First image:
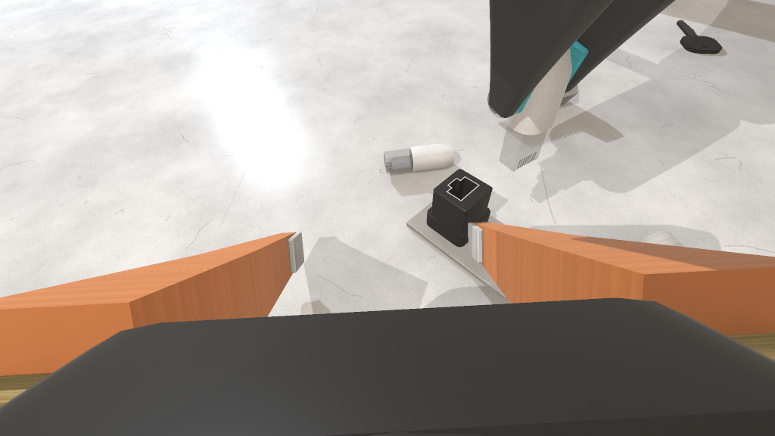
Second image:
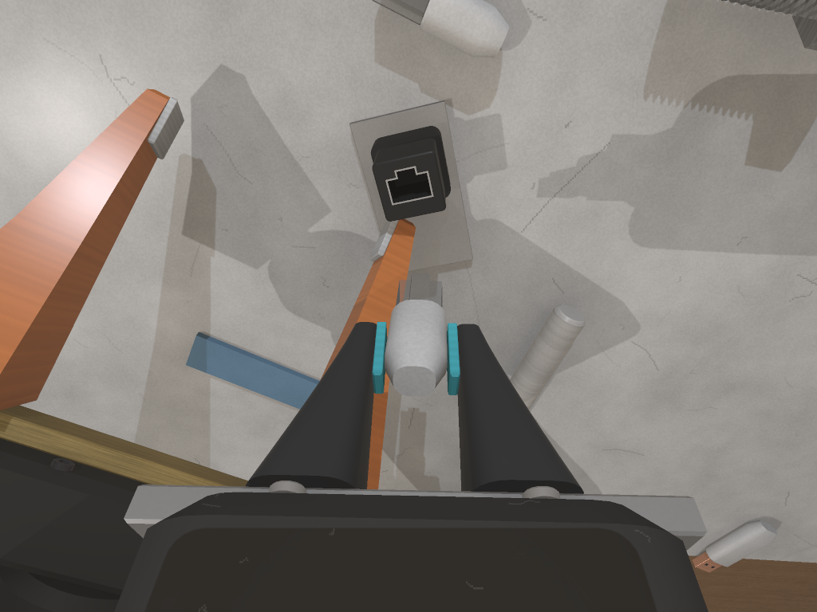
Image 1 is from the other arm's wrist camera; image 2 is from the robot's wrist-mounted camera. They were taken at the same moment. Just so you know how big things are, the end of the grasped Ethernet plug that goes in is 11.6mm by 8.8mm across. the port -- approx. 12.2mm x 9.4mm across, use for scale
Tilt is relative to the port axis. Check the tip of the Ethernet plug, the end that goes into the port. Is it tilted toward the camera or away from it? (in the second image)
Away from it

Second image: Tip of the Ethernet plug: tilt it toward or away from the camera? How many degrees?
Toward, 2°

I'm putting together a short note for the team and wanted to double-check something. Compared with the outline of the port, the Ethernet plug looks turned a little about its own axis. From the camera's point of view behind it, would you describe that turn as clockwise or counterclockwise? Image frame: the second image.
Clockwise

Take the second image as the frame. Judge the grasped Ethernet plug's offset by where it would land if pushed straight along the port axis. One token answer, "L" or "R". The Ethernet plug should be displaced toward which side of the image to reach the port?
L

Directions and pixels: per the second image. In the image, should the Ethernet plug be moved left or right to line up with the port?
Left

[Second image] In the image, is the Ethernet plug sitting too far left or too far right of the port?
Right

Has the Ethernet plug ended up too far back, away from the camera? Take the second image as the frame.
Yes

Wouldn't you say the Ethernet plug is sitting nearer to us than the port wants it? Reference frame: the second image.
No

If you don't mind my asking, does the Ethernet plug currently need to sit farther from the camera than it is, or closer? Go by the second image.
closer
